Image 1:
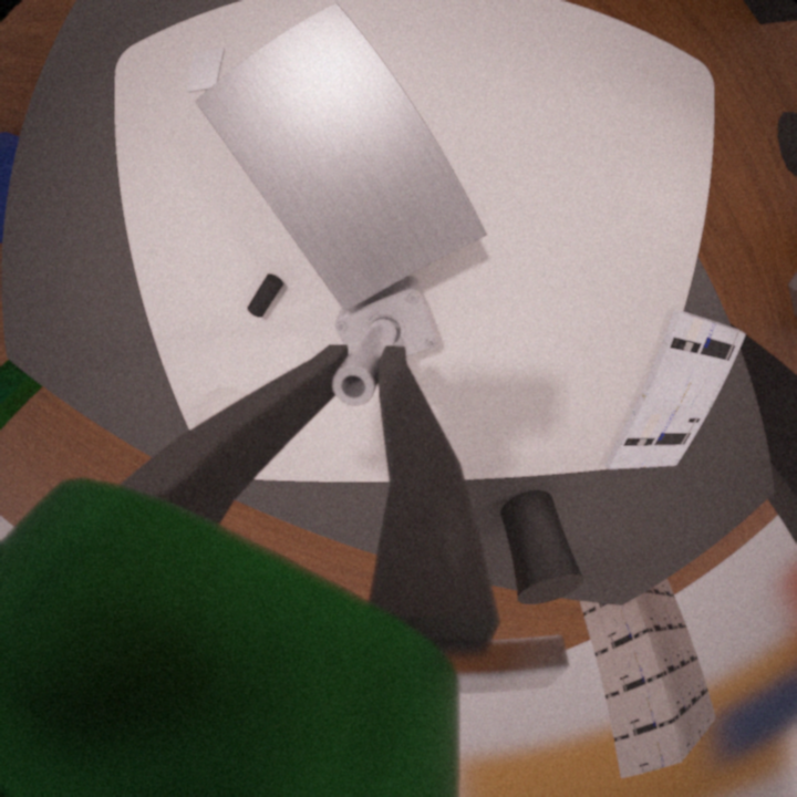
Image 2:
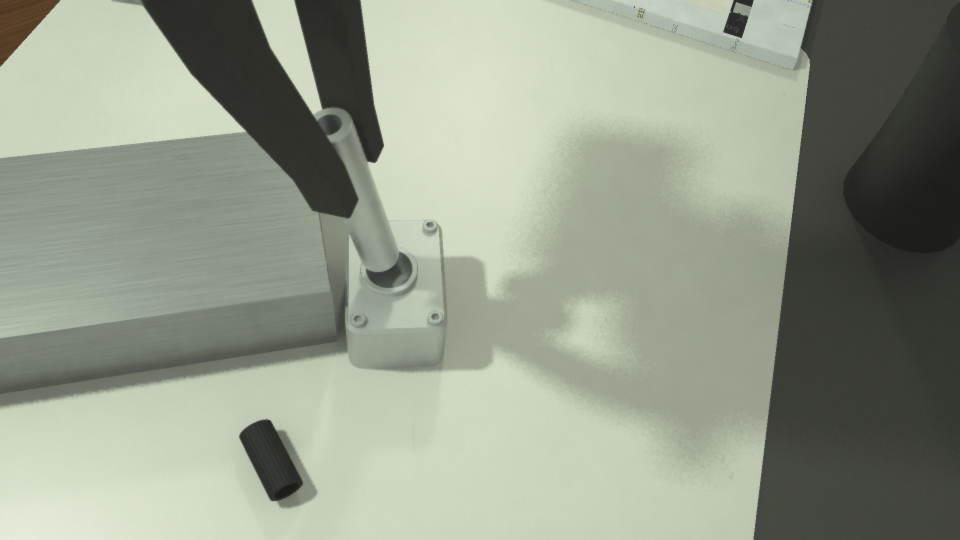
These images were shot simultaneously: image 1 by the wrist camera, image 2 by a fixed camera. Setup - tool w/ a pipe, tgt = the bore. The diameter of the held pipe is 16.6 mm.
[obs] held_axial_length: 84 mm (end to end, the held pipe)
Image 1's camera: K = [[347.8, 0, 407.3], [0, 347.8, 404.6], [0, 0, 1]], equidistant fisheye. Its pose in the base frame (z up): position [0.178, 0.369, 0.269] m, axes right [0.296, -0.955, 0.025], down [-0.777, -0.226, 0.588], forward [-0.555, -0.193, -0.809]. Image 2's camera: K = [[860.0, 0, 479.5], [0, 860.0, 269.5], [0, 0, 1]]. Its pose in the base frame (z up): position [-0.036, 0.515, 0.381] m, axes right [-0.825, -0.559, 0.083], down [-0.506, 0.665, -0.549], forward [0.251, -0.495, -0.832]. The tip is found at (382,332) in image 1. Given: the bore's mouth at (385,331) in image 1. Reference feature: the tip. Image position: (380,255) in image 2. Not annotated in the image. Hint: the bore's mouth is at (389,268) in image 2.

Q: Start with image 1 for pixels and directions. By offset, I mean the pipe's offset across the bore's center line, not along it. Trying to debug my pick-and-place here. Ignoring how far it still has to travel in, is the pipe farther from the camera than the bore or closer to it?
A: Closer
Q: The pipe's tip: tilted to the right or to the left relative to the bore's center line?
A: right
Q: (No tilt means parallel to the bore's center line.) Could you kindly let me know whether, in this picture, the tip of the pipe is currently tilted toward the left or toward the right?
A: The tip is tilted toward the right.
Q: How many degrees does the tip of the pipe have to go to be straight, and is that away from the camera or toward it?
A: 10°, toward the camera
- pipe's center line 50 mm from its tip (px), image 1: (368,358)
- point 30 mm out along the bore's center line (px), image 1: (383,353)
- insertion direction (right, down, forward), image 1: [-0.02, -0.59, 0.81]
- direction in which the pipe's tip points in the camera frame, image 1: [0.06, -0.43, 0.90]
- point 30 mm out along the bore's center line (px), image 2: (388,227)
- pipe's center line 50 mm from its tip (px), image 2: (351,184)
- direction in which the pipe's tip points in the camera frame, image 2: [0.11, 0.52, 0.85]
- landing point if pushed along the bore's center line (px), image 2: (380,268)
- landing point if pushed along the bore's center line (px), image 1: (383,326)
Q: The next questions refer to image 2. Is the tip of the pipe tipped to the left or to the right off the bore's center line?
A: right
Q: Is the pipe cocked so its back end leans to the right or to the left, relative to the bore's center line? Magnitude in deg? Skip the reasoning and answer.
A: left, 11°
